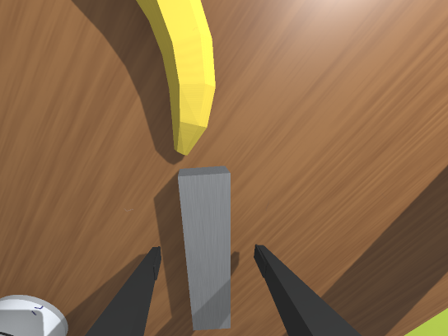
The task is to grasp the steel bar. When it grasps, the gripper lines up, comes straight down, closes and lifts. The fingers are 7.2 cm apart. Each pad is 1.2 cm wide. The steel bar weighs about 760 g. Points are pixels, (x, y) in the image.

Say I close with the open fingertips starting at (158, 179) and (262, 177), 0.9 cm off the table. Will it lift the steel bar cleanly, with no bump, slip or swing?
No.
